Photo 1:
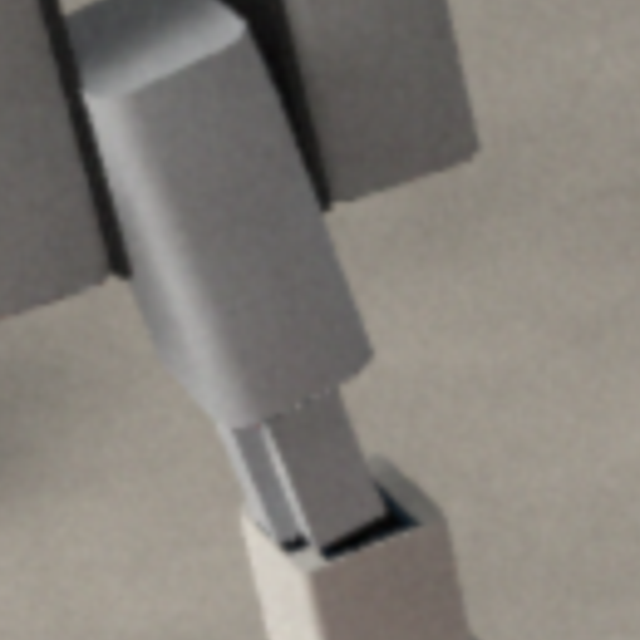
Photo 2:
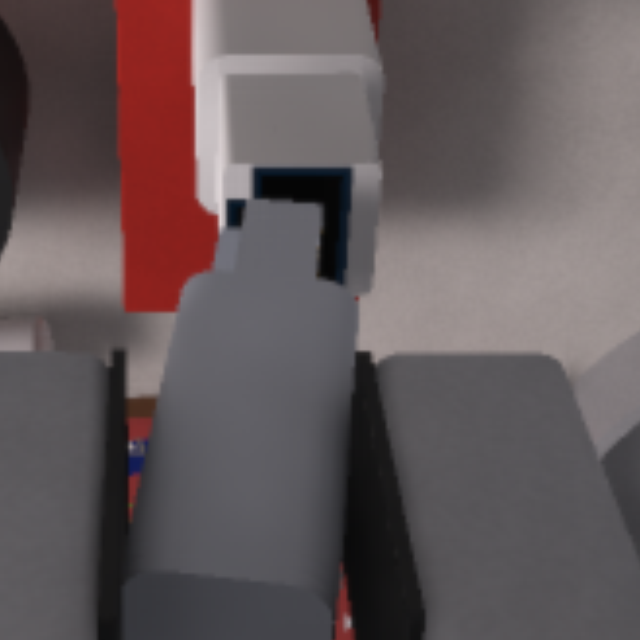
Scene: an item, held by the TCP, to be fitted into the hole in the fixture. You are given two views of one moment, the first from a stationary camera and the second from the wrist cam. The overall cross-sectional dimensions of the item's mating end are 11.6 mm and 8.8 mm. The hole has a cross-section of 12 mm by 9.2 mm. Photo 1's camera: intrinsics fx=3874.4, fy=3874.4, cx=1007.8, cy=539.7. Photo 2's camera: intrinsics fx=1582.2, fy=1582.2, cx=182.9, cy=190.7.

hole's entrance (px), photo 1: x=341, y=511
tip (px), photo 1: x=325, y=504
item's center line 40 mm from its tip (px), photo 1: x=166, y=104
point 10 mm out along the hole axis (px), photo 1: x=319, y=410
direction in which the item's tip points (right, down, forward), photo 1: [0.21, 0.79, 0.58]
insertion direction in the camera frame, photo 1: [0.10, 0.85, 0.53]
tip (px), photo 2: x=281, y=253
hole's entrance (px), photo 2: x=299, y=231
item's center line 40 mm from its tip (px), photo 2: x=233, y=595
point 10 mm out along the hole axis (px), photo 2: x=308, y=299
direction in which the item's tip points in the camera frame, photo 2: [0.13, -0.55, 0.83]
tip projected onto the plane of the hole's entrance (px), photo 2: x=280, y=241
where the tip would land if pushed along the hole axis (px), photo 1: x=329, y=523
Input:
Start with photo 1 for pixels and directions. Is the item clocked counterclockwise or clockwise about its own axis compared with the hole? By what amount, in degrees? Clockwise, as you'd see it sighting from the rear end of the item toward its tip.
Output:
clockwise, 1°
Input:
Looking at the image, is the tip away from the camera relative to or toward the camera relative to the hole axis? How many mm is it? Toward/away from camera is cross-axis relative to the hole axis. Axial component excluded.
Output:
toward, 1.6 mm
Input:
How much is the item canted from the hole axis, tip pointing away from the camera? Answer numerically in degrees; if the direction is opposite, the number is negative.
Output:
3
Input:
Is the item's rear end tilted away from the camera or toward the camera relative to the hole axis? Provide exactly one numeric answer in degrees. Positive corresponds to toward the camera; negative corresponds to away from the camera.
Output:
3
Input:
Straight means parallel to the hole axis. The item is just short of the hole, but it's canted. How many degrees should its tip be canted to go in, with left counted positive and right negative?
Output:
+8°
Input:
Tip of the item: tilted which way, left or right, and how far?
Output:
8° to the right
